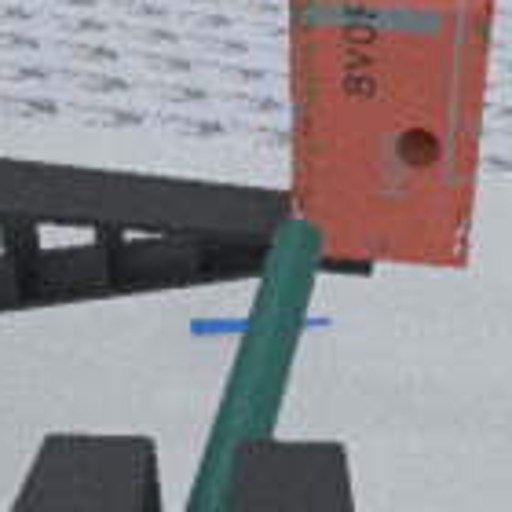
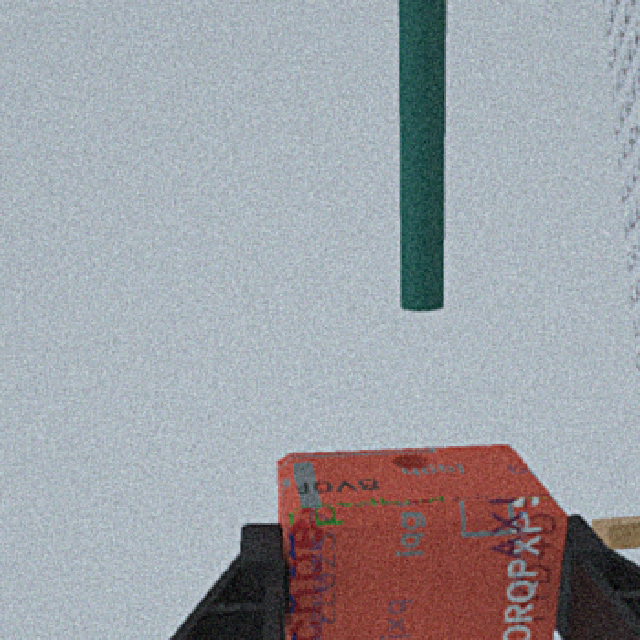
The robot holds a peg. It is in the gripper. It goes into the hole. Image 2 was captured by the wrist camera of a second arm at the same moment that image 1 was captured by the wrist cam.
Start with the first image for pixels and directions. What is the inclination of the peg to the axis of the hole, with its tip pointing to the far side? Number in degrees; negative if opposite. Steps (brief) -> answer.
Tip at (299,240)
30 mm back along its center line: (253,395)
If it were straight, that would be at (252,404)
The difference has a component of 9.0 px to the near side
At about 7.67 px/mm, that's 9.0 / 7.67 = 1.2 mm
Its rear end leans asin(1.2 / 30) = 2° that way, so its tip points to the far side
So: 2
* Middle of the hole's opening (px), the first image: (418,148)
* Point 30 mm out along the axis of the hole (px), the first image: (395,275)
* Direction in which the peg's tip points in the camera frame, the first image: [0.11, -0.65, 0.75]
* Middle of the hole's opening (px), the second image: (411,462)
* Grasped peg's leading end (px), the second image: (422,306)
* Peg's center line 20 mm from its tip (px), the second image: (422,150)
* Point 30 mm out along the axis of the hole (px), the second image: (419,270)
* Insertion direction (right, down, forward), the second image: [0.00, 0.92, 0.39]
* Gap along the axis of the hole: 27.4 mm
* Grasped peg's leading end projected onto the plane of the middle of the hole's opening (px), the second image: (415,492)
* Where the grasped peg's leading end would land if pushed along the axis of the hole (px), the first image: (332,129)
